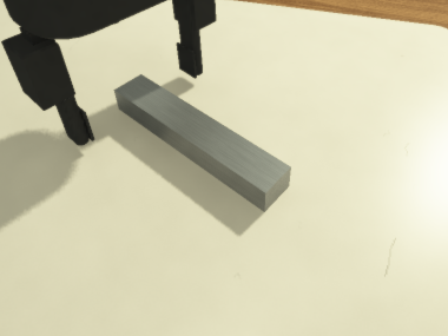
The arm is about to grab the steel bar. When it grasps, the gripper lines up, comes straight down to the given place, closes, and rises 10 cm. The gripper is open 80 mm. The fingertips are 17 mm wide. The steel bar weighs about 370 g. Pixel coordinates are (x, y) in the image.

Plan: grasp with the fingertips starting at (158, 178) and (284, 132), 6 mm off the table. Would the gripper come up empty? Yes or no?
No
